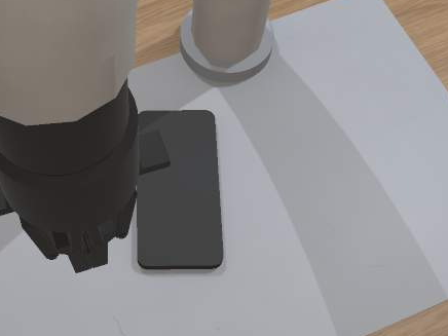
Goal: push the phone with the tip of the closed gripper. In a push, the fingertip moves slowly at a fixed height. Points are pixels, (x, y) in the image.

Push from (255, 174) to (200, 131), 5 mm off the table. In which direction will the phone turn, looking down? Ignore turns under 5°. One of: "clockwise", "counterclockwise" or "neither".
counterclockwise
